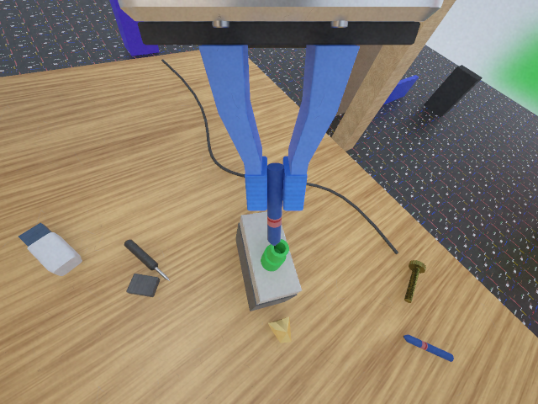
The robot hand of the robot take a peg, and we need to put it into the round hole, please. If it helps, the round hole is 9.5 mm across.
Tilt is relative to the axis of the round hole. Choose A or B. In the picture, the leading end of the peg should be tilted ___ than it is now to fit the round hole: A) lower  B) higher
B
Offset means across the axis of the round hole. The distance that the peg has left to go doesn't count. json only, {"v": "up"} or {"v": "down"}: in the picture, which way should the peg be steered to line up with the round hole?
{"v": "up"}
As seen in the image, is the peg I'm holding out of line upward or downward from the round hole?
downward
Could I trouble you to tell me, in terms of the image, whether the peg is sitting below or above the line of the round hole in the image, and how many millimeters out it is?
Below, 9.1 mm
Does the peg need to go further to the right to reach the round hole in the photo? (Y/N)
Y
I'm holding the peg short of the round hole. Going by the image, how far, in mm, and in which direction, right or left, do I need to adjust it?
11.1 mm, right
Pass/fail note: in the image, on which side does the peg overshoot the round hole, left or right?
Left
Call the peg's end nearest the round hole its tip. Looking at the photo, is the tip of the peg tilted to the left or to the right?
To the right.
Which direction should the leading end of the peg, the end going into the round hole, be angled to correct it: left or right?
left
